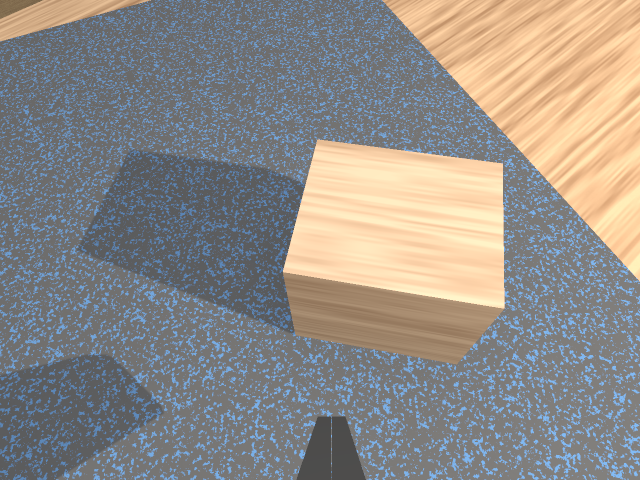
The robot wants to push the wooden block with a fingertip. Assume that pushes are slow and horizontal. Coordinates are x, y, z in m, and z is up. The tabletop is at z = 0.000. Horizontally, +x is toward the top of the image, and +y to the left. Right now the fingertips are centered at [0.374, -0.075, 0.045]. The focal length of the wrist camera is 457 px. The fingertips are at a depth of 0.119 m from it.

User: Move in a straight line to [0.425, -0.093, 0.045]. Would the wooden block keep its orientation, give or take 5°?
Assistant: Yes
